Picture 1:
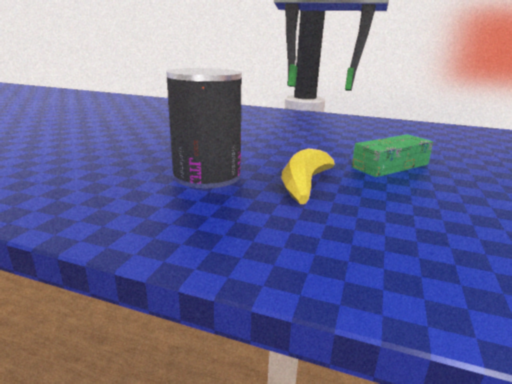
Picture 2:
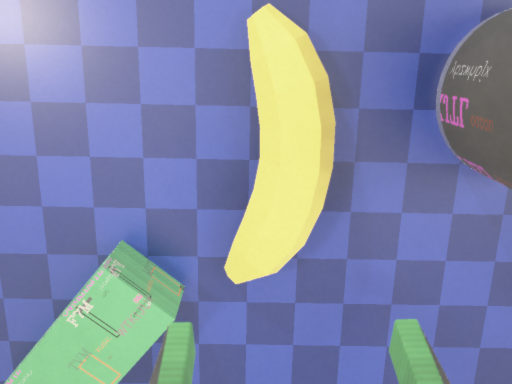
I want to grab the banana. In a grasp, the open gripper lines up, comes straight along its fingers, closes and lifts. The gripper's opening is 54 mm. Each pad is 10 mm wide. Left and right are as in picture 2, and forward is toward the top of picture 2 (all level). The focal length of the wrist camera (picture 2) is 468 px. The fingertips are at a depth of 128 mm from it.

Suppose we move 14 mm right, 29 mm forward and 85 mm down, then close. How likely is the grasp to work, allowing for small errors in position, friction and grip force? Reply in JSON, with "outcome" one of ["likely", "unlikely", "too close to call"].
{"outcome": "likely"}

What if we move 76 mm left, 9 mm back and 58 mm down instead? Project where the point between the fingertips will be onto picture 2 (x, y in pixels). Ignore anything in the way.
(89, 274)
